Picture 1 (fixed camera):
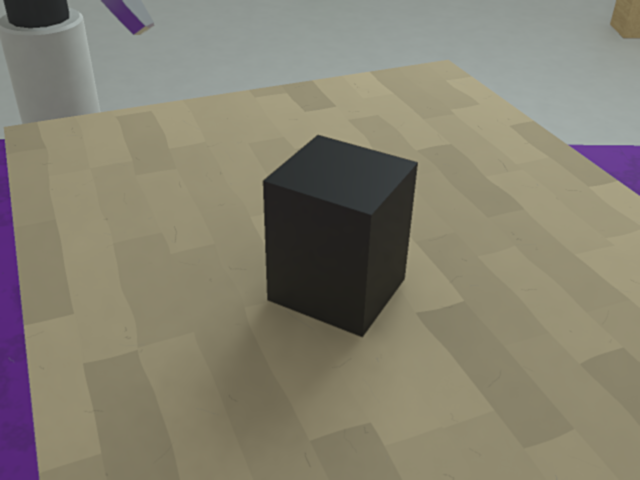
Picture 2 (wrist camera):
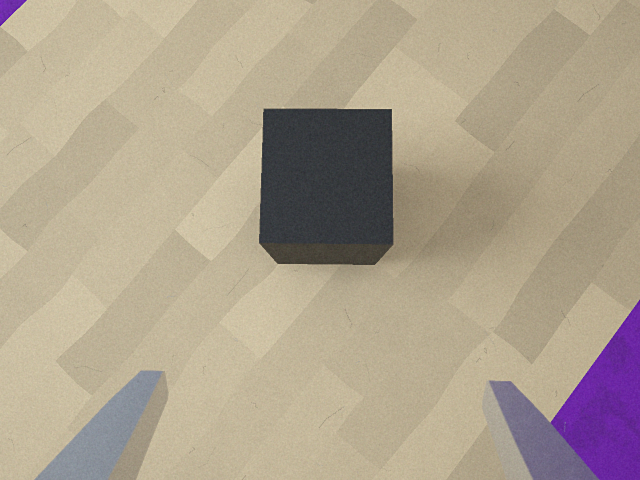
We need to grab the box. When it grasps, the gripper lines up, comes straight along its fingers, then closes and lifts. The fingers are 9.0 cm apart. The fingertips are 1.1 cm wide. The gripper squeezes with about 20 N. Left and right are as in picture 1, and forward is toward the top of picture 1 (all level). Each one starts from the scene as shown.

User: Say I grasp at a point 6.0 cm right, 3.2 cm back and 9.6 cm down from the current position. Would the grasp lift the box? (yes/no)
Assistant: yes

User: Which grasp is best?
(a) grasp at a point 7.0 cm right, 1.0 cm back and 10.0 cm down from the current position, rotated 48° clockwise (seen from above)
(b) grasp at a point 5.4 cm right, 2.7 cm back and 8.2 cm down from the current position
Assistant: (b)

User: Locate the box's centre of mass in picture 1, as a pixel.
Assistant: (339, 233)

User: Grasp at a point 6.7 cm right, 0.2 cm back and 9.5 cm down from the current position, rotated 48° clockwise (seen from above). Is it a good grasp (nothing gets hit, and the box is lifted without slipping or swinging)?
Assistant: No.

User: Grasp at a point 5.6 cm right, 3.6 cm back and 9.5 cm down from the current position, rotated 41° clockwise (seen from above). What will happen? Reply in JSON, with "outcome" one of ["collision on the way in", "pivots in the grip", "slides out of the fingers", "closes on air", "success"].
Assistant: {"outcome": "collision on the way in"}

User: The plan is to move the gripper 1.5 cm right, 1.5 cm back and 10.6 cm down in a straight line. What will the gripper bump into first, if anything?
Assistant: Nothing

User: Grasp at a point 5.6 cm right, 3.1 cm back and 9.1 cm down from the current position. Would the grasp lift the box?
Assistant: Yes
